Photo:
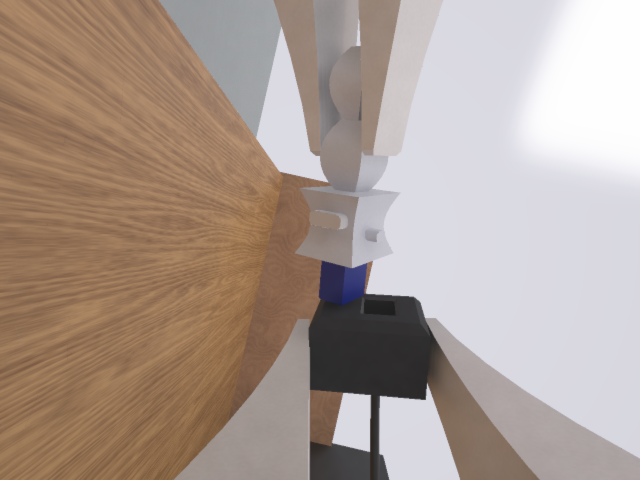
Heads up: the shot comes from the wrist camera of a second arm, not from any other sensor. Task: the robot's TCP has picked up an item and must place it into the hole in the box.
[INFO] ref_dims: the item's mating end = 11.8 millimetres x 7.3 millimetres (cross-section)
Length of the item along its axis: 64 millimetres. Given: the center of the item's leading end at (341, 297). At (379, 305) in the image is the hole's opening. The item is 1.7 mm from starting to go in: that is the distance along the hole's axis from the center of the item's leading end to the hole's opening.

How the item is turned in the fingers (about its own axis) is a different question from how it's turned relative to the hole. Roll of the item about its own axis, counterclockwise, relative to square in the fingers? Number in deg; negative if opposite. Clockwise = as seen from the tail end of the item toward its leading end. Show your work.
Across its leading end, its midline runs from (331, 293) to (352, 300)
Square in the fingers, that would run from (331, 293) to (352, 300)
So it's rolled about 0°
Final answer: 0
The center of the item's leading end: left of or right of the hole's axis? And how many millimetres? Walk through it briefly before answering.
Leading end at (341, 297), hole at (379, 305)
Gap along the axis ≈ 1.7 mm
Pushed straight in, it lands at (341, 303)
Its miss has a component of 38.0 px left
Scale that way ≈ 3.68 px/mm
Offset = 38.0 / 3.68 = 10.3 mm
Final answer: Left, 10.3 mm
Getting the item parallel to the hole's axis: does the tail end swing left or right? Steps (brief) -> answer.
Leading end at (341, 297)
50 mm back along its center line: (359, 107)
If it were straight, that would be at (347, 107)
The difference has a component of 11.9 px right
At about 4.0 px/mm, that's 11.9 / 4.0 = 3.0 mm
Its tail end leans asin(3.0 / 50) = 3° that way, so its leading end points left
Final answer: Left
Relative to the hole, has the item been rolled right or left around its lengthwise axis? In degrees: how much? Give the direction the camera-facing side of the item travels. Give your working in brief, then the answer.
Across its leading end, its midline runs from (331, 293) to (352, 300)
Matched to the hole, that would run from (329, 295) to (354, 298)
So it's rolled about 27° left
Final answer: Left, 27 deg
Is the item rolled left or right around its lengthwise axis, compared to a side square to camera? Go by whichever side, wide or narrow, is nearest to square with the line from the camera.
Left
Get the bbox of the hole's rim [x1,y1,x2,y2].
[363, 297, 396, 314]
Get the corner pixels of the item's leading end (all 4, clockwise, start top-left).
(319, 298), (341, 289), (362, 295), (341, 305)
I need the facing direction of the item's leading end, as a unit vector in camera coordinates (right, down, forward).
[-0.08, 0.97, 0.22]
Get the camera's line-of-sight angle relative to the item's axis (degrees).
70 deg
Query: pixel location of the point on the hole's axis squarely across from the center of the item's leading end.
(379, 299)
